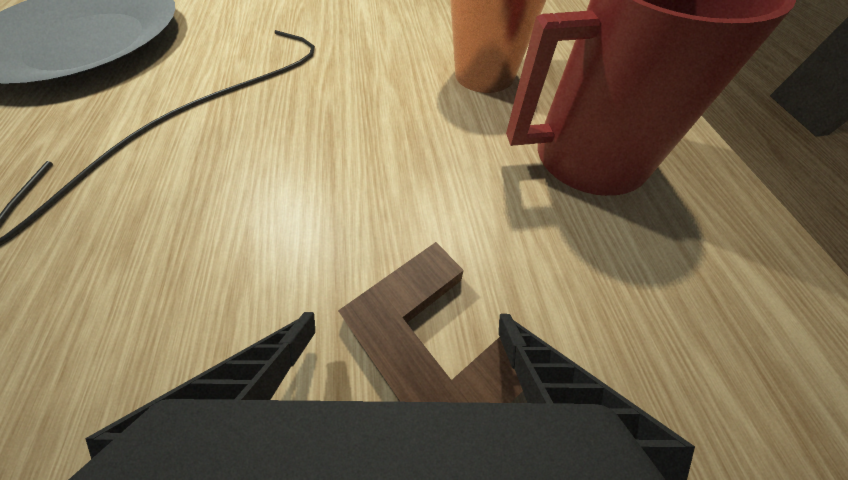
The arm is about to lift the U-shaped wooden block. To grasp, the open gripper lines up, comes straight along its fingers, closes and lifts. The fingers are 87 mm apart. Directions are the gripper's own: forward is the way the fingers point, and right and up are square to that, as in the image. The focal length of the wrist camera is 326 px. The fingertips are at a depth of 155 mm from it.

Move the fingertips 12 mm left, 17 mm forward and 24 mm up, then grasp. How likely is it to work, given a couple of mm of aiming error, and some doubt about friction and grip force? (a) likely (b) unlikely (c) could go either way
b
